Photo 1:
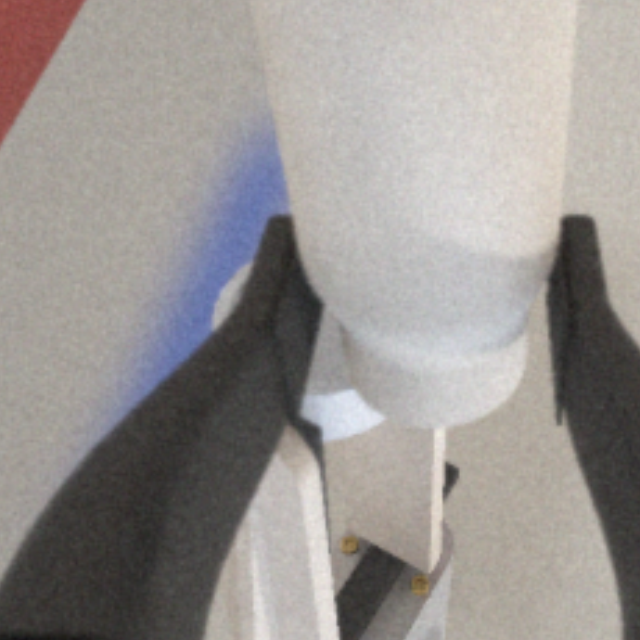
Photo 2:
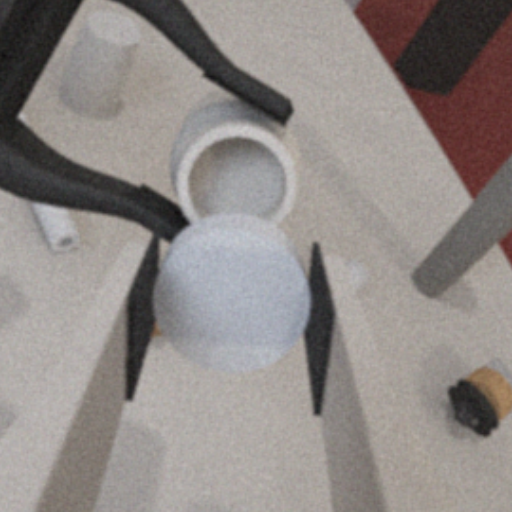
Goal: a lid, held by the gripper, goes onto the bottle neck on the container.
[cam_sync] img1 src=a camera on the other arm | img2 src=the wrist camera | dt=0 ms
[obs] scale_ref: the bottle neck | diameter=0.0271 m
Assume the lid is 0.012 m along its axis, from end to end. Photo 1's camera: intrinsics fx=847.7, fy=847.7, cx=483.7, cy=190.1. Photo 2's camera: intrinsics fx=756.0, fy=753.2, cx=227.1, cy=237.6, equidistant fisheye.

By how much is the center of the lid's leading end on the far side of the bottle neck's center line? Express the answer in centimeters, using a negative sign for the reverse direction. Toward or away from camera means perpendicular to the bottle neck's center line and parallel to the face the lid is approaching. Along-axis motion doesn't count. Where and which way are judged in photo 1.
1.43
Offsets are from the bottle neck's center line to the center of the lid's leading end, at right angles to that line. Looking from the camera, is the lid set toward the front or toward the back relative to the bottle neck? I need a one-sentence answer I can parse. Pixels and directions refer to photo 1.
It is set toward the back.
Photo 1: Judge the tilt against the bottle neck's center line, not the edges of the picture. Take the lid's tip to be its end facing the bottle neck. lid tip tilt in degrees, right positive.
4
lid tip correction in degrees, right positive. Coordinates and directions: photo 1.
-4
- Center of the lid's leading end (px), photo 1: (320, 309)
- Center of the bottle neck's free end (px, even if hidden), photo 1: (436, 353)
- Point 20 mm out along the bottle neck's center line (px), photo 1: (441, 430)
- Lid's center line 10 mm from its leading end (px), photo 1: (322, 349)
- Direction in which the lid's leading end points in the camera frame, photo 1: [0.08, -0.77, -0.64]
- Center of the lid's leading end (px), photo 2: (233, 283)
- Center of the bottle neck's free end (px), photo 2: (237, 185)
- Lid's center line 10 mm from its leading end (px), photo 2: (231, 300)
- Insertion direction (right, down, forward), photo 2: [-0.01, -0.26, 0.97]
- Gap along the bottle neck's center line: 0.21 cm
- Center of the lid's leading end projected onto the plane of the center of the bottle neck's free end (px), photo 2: (232, 280)
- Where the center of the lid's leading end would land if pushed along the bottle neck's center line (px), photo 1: (318, 300)
